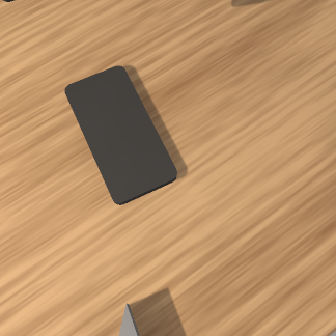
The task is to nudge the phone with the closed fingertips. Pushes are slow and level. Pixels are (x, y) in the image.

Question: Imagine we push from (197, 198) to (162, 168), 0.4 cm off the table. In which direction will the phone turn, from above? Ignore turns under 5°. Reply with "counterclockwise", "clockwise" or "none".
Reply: none
